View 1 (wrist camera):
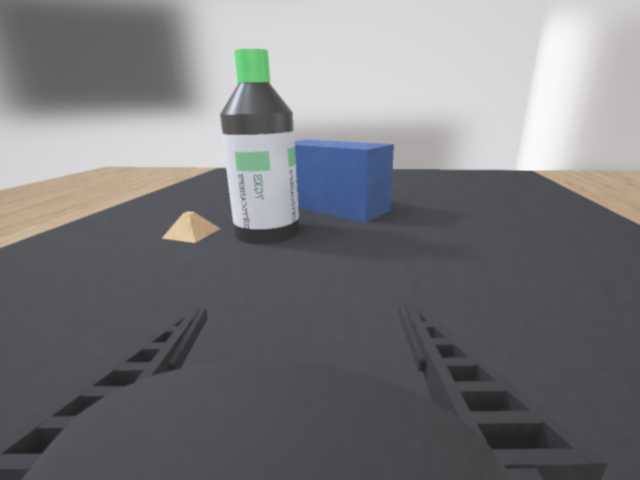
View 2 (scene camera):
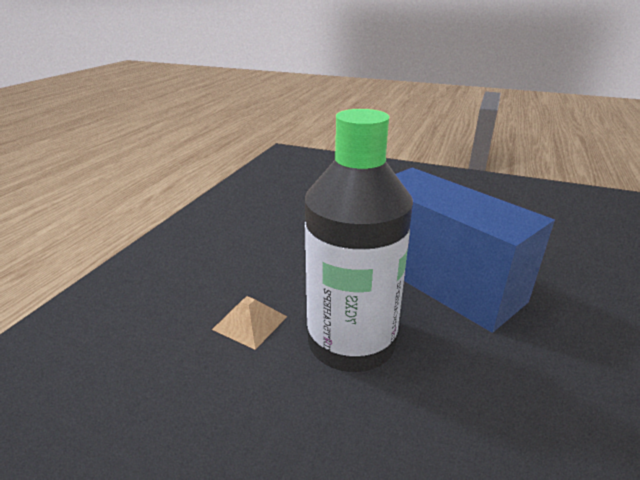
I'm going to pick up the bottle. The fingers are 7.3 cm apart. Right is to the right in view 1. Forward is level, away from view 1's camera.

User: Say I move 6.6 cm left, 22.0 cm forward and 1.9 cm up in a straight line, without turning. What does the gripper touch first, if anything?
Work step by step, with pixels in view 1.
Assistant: Path of the gripper's tip: (302, 310) to (243, 166)
Height above the table: 4.4 cm to 6.3 cm
After 20.1 cm, a finger hits the bottle at (288, 176).
Answer: The bottle
